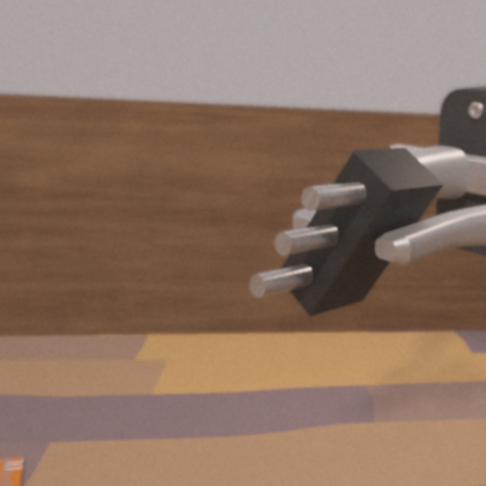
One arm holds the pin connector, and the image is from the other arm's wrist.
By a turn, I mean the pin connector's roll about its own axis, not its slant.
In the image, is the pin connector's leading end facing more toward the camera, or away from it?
Toward
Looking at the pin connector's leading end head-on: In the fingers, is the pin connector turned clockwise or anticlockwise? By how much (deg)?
32° clockwise
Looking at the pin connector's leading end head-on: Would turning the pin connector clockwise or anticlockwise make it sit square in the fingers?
Anticlockwise
